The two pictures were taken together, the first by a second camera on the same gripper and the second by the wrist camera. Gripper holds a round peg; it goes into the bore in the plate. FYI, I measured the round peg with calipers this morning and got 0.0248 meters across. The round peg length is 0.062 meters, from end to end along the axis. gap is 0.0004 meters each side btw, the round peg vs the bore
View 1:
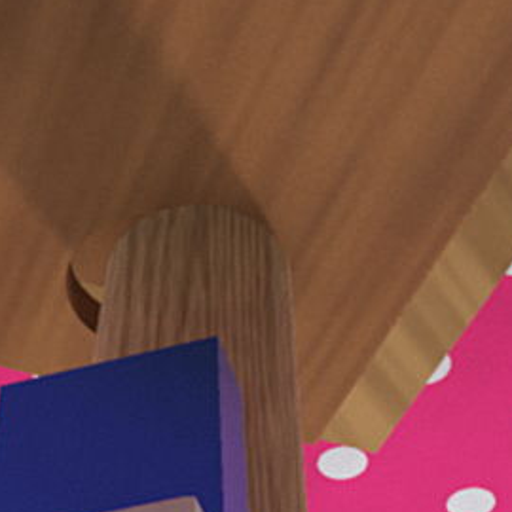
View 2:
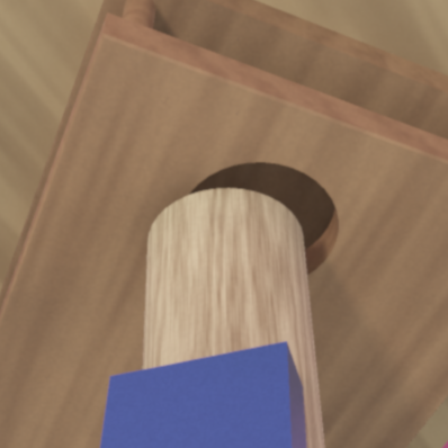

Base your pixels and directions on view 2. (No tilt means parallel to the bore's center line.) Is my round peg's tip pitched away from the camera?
No.

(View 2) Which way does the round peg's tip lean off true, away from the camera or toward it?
Toward

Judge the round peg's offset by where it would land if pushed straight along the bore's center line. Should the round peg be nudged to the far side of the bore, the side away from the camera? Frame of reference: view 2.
No

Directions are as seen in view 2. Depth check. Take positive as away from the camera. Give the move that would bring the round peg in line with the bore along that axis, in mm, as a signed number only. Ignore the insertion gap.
-2

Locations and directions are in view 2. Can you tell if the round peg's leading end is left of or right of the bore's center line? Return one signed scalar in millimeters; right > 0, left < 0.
-5

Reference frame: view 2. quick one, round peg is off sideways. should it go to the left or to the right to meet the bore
to the right

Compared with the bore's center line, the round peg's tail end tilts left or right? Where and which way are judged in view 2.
right
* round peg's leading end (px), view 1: (198, 284)
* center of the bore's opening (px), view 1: (160, 286)
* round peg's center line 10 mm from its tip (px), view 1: (196, 329)
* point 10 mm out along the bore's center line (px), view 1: (159, 337)
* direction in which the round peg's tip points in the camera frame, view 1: [0.04, -0.53, 0.85]
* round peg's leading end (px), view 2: (225, 244)
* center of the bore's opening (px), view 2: (258, 228)
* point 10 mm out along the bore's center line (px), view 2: (259, 269)
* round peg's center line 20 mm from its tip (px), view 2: (228, 344)
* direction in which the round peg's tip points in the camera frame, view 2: [-0.03, -0.74, 0.67]
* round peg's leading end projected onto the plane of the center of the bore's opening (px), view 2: (225, 237)
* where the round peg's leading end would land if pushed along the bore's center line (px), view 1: (198, 275)

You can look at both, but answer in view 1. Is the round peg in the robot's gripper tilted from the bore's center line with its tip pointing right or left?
right

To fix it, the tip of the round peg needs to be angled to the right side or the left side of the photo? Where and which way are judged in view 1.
It needs to be angled to the left side.
